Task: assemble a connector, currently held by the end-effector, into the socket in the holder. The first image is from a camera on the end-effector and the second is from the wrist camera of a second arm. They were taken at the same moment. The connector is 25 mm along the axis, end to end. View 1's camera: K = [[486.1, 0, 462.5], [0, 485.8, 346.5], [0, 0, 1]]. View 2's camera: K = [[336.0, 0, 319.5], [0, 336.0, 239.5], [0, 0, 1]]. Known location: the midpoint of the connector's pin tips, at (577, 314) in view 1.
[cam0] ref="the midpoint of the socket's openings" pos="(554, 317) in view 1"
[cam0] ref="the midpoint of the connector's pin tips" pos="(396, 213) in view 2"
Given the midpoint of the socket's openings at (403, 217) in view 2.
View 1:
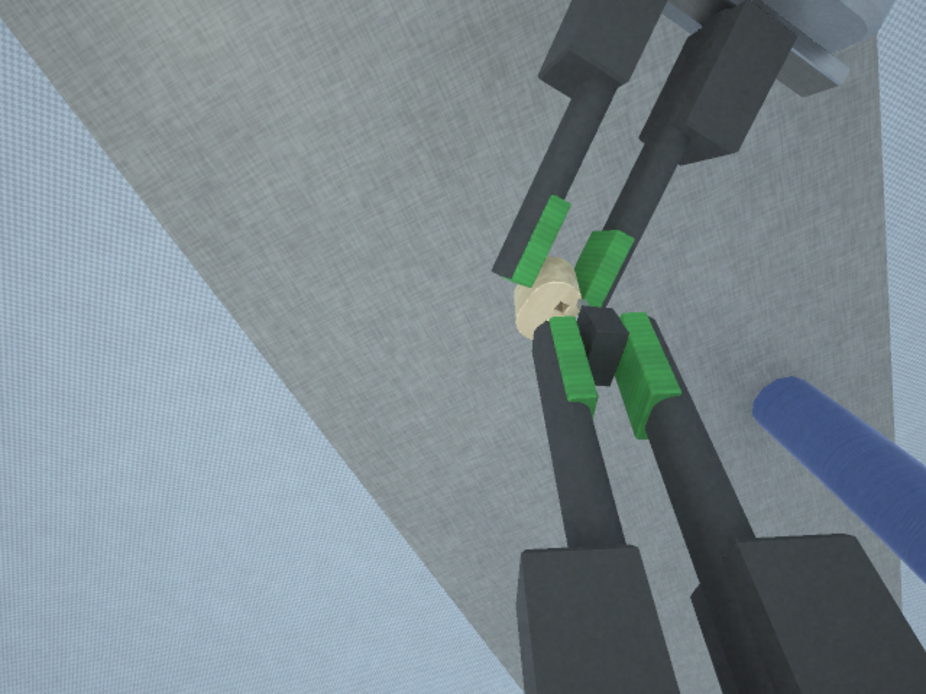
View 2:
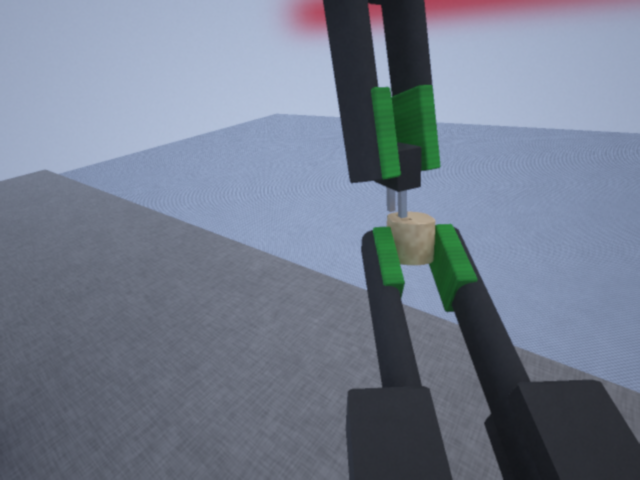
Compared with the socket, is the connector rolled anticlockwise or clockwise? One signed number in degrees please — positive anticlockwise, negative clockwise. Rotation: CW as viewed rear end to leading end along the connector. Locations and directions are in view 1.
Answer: 18
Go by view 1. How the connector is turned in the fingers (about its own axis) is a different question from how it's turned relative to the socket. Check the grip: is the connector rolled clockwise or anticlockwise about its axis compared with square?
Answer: Clockwise
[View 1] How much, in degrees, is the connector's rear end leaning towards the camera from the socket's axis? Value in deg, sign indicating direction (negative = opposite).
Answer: 4
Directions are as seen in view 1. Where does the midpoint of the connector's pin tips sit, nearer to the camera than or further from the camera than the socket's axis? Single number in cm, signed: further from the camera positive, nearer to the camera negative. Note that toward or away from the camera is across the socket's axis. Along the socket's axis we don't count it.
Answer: -0.13
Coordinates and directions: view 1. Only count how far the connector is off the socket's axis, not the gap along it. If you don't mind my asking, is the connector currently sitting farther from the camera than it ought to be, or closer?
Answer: closer
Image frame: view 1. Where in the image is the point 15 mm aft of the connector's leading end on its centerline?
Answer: (592, 340)
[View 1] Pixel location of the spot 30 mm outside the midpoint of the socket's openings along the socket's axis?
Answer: (566, 383)
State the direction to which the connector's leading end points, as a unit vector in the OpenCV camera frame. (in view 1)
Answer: [-0.08, -0.53, 0.84]
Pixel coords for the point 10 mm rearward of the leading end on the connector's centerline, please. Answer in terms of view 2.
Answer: (396, 187)
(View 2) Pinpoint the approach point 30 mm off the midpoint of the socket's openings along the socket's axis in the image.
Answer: (405, 137)
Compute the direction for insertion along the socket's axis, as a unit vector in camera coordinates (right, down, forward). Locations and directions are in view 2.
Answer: [0.04, 0.96, 0.26]
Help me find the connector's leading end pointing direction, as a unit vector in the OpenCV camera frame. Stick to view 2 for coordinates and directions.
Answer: [0.11, 0.91, 0.41]
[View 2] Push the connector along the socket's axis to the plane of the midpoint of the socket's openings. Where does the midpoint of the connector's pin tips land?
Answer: (396, 220)
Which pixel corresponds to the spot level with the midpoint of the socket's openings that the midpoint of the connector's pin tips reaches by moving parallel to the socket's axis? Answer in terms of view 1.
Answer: (576, 309)
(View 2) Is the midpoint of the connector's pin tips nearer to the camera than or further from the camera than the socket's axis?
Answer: Nearer
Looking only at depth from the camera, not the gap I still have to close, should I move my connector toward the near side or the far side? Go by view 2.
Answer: Toward the far side.
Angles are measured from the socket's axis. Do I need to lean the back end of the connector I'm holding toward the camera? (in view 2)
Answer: No.
